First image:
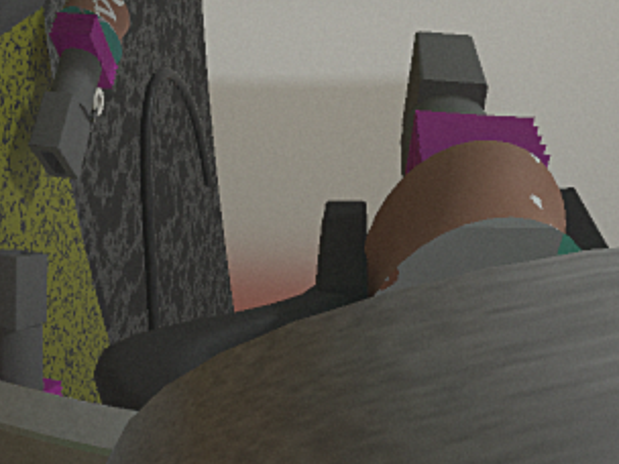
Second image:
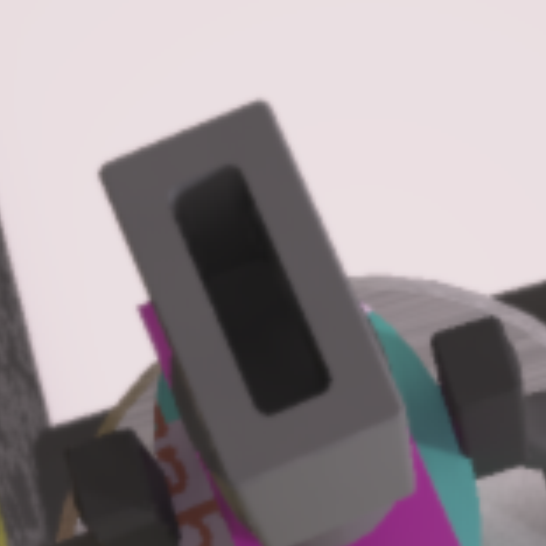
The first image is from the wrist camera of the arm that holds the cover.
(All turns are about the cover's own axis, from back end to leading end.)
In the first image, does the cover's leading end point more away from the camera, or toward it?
away

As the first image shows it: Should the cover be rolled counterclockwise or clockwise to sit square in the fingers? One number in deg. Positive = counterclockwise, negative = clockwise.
7
